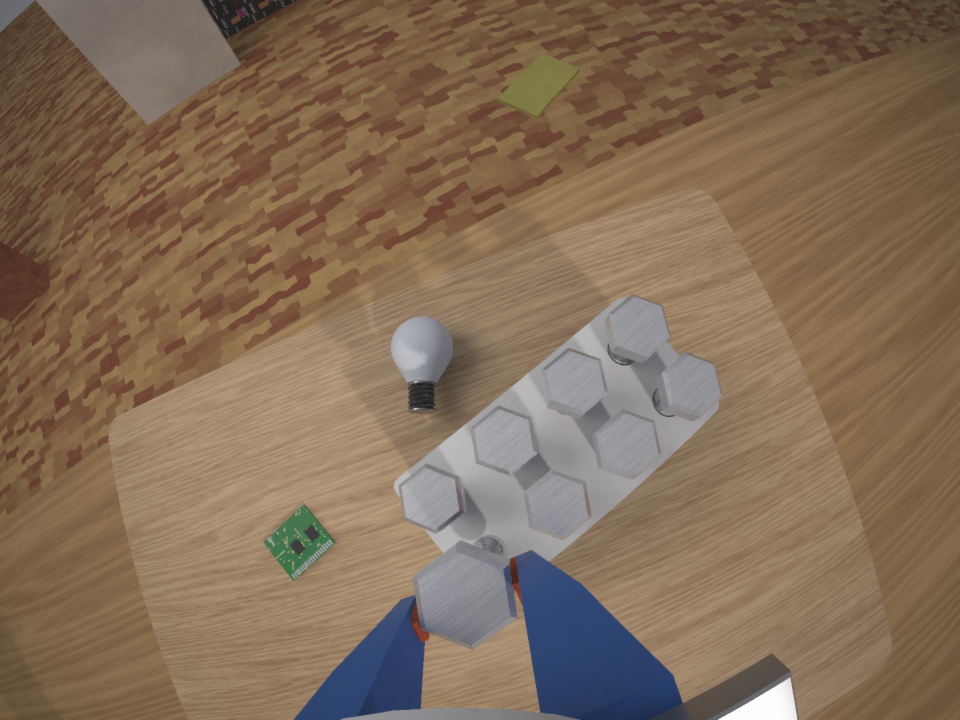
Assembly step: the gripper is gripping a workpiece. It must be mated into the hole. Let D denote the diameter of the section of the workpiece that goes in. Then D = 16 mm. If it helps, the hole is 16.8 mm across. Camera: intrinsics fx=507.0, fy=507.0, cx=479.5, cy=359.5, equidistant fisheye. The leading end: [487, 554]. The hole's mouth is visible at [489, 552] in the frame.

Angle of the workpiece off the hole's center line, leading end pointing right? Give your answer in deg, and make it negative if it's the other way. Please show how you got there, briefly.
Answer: Leading end at [487, 554]
50 mm back along its center line: [478, 570]
If it were straight, that would be at [476, 572]
The difference has a component of 2.3 px right
At about 2.87 px/mm, that's 2.3 / 2.87 = 0.8 mm
Its back end leans asin(0.8 / 50) = 1° that way, so its leading end points left
Answer: -1
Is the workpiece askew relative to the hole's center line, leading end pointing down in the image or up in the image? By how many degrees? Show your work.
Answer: Leading end at [487, 554]
50 mm back along its center line: [478, 570]
If it were straight, that would be at [476, 572]
The difference has a component of 2.0 px up in the image
At about 2.76 px/mm, that's 2.0 / 2.76 = 0.7 mm
Its back end leans asin(0.7 / 50) = 1° that way, so its leading end points down in the image
Answer: Down, 1 degree
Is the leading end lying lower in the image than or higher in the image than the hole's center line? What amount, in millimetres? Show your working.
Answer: Leading end at [487, 554], hole at [489, 552]
Gap along the axis ≈ 11.1 mm
Pushed straight in, it lands at [488, 551]
Its miss has a component of 1.3 px up in the image
Scale that way ≈ 2.08 px/mm
Offset = 1.3 / 2.08 = 0.6 mm
Answer: Higher, 0.6 mm
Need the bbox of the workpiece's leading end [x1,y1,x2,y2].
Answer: [470, 538, 503, 569]
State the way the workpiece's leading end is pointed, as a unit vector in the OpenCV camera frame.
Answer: [0.07, 0.26, 0.96]
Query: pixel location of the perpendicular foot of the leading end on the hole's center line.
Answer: [488, 555]
